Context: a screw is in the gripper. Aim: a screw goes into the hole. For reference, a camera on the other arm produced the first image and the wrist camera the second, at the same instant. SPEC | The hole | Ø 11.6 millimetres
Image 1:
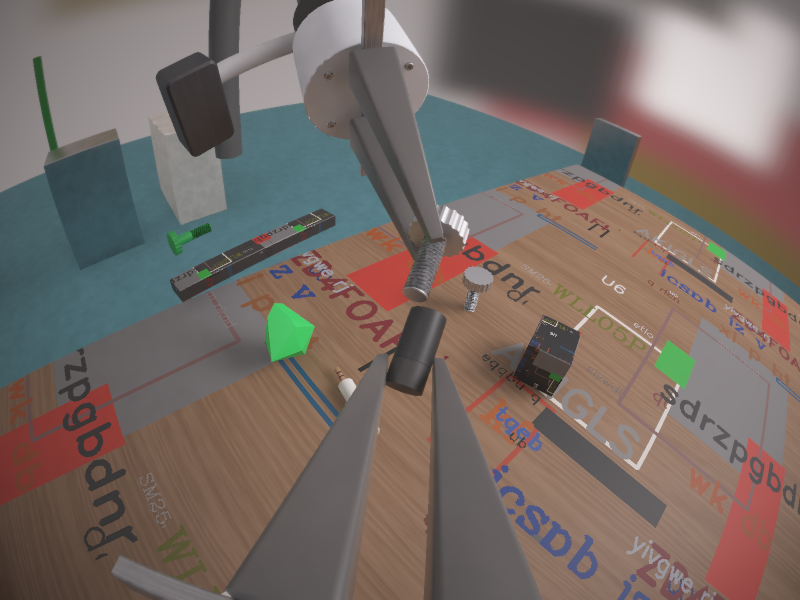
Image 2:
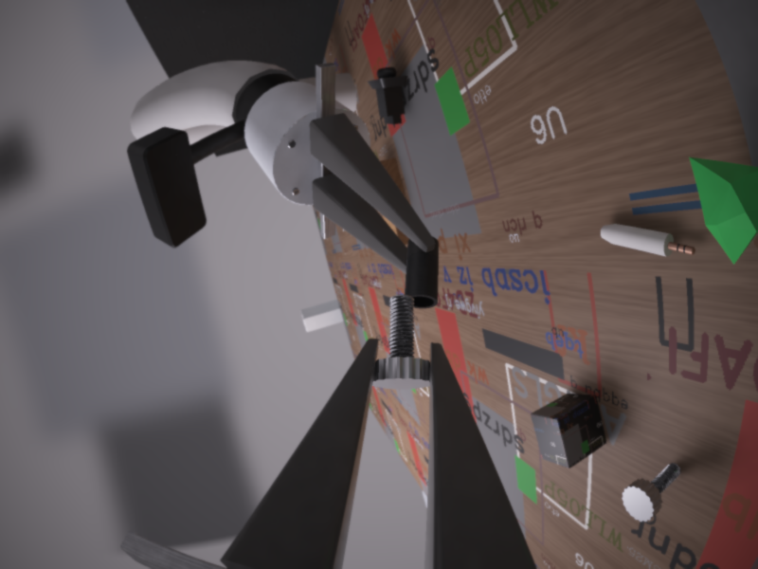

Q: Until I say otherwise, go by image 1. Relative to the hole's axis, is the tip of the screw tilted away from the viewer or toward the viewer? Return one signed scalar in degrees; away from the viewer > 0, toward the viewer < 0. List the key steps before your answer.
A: Tip at (414, 295)
20 mm back along its center line: (430, 253)
If it were straight, that would be at (430, 251)
The difference has a component of 1.8 px away from the viewer
At about 1.3 px/mm, that's 1.8 / 1.3 = 1.4 mm
Its rear end leans asin(1.4 / 20) = 4° that way, so its tip points toward the viewer
So: -4
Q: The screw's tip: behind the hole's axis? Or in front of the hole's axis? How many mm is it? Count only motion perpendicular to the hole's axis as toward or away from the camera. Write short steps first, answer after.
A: Image 1: tip at (414, 295), hole at (428, 315)
Image 2: tip at (401, 298), hole at (420, 302)
Let g be the gap along the axis, d the offset away from image 1's camera, and s the offset to the right in image 1
s ≈ -7.3 mm
In image 1 it looks 5.2 mm out along the axis: 0.93 g - 0.37 d - 0.01 s = 5.2
In image 2 it looks -7.8 mm across the axis (right is positive): 1.0 d - 0.05 s = -7.8
Solving: g = 2.3 mm, d = -8.2 mm
So: In front, 8.2 mm
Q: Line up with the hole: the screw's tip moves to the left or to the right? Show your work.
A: Tip at (414, 295), hole at (428, 315)
Gap along the axis ≈ 2.3 mm
Pushed straight in, it lands at (412, 301)
Its miss has a component of 19.6 px to the left
Scale that way ≈ 2.68 px/mm
Offset = 19.6 / 2.68 = 7.3 mm
So: Right
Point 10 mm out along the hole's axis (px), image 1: (435, 293)
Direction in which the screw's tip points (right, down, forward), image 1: [-0.33, 0.83, -0.45]
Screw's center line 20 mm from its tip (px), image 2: (401, 345)
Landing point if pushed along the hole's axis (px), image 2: (402, 293)
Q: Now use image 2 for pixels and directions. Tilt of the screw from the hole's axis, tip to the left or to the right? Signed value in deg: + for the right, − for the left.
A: -4
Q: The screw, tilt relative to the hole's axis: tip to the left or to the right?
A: Left
